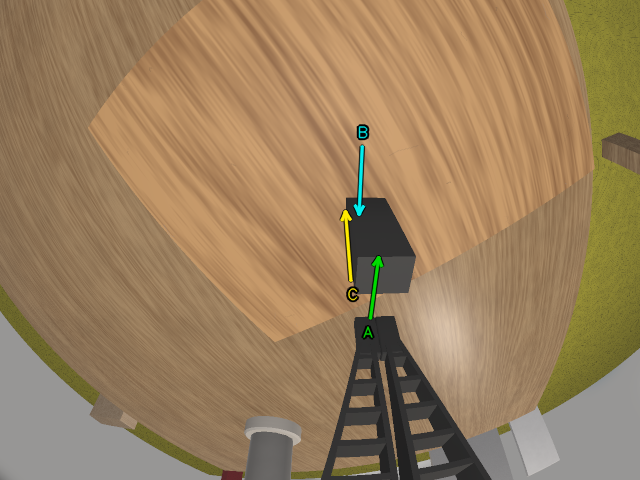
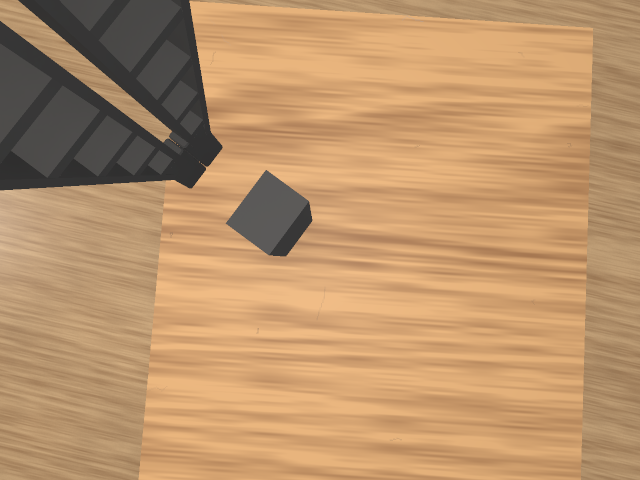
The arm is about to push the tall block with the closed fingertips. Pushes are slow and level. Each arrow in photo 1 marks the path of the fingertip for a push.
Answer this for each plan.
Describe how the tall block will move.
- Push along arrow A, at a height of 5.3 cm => It starts to tip over.
